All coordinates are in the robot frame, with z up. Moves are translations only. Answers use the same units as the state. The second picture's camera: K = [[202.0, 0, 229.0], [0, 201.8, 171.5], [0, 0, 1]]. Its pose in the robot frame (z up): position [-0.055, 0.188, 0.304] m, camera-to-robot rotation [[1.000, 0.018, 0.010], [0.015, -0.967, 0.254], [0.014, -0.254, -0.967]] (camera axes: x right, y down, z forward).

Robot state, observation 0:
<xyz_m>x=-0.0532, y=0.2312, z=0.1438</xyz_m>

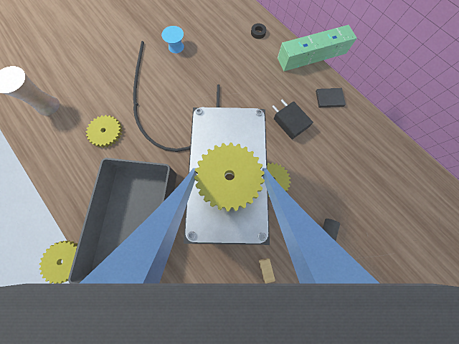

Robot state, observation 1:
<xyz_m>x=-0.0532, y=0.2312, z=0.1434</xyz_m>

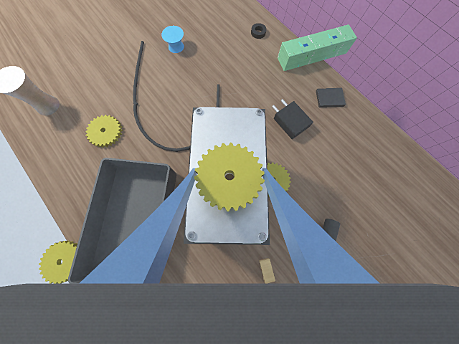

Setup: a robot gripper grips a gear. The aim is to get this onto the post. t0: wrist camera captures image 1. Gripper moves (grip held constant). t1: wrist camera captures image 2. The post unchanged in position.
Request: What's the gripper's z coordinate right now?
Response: 0.1434

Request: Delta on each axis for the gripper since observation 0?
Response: x=0.0000, y=0.0000, z=-0.0004
